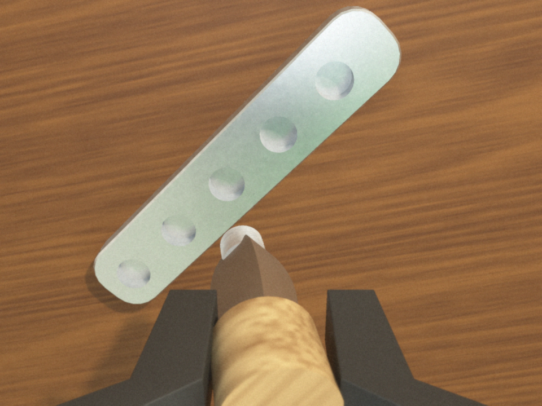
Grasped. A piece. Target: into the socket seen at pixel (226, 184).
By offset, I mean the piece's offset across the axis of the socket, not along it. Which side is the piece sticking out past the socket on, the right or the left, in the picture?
right
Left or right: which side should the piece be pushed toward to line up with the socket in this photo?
left
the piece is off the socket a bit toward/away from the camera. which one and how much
toward, 5.1 mm
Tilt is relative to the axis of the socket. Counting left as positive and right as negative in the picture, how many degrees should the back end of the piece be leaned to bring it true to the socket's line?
9°
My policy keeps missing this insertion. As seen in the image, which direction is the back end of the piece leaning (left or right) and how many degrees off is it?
Right, 9 degrees
